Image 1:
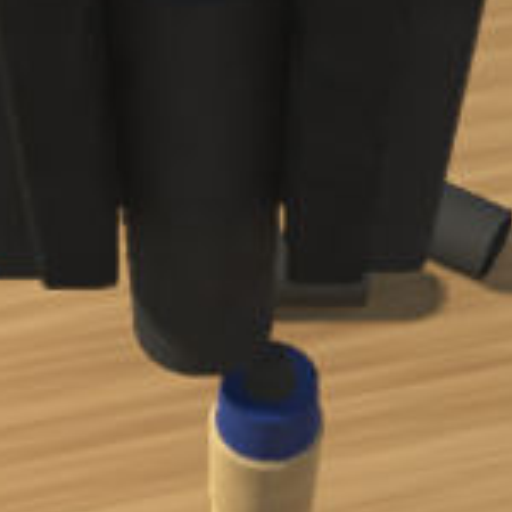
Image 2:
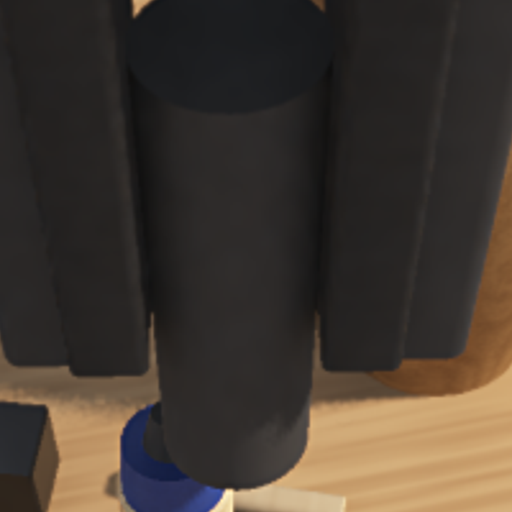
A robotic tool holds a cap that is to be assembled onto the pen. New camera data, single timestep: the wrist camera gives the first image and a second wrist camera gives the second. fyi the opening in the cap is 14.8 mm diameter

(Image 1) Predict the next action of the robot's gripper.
Shift the cap 9 mm to the right and 4 mm nearer to the camera. Then push it straight on.
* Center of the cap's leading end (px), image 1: [203, 322]
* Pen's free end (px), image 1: [271, 353]
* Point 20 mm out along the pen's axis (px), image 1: [279, 236]
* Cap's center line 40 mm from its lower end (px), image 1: [198, 44]
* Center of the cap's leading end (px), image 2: [236, 432]
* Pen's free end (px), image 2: [167, 412]
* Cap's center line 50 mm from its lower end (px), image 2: [229, 50]
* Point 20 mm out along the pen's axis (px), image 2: [156, 290]
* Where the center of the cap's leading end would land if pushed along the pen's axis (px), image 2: [236, 438]
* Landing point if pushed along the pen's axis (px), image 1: [203, 327]
